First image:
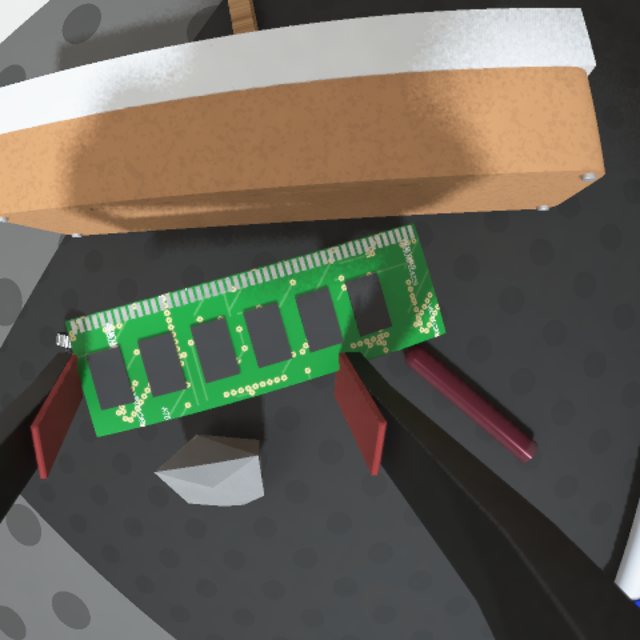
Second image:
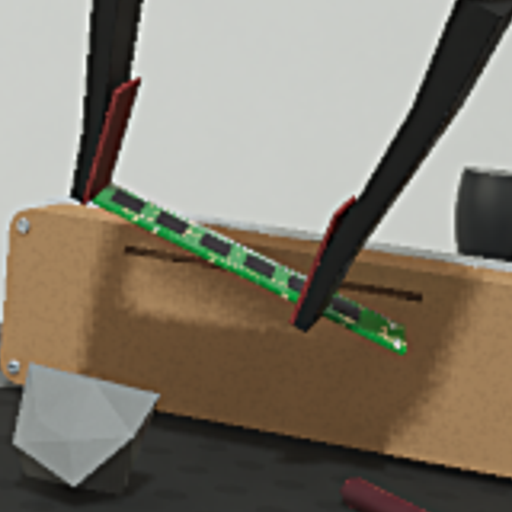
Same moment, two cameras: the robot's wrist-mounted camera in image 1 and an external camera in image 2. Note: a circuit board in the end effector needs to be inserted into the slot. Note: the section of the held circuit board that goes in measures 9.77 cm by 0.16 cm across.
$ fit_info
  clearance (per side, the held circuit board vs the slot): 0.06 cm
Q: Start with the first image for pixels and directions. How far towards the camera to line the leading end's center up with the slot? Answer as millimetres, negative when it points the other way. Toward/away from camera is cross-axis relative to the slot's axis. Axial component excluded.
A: -8

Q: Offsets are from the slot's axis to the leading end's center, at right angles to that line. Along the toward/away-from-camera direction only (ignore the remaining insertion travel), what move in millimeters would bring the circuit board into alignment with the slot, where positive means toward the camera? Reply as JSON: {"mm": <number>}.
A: {"mm": -8}

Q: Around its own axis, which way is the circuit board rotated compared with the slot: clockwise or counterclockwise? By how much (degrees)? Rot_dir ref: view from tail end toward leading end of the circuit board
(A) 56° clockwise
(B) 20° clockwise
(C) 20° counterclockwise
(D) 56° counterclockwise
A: B

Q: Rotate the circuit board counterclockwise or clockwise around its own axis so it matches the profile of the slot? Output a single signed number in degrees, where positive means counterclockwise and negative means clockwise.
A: 20

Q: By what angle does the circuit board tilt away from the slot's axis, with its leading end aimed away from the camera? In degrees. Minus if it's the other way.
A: 1

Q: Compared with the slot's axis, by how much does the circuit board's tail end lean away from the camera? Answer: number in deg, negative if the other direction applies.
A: -1

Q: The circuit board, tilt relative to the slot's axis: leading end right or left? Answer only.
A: Left

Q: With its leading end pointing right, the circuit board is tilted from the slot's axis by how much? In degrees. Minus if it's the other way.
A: -15

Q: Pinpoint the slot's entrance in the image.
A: (242, 196)

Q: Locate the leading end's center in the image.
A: (244, 271)

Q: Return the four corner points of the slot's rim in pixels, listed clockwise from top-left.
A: (92, 208), (415, 183), (415, 185), (97, 210)

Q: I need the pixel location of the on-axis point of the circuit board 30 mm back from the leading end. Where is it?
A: (276, 382)

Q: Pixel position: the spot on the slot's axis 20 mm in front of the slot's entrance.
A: (243, 267)

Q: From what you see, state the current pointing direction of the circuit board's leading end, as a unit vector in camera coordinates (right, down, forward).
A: [-0.27, -0.95, 0.13]

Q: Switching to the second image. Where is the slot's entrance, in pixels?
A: (269, 273)

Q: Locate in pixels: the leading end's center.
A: (258, 256)

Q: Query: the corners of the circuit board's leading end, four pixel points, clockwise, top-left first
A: (119, 184), (397, 322), (394, 326), (117, 189)

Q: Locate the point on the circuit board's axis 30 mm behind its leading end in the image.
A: (250, 277)

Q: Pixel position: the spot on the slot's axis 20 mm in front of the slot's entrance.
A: (249, 280)

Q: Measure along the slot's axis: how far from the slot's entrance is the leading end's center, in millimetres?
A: 22 mm

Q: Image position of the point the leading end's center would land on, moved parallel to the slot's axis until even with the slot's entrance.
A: (279, 249)

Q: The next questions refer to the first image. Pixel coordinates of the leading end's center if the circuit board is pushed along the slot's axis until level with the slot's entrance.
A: (242, 190)

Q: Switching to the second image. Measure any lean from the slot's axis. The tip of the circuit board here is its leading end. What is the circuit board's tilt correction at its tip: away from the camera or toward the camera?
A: The tip needs 12° toward the camera.
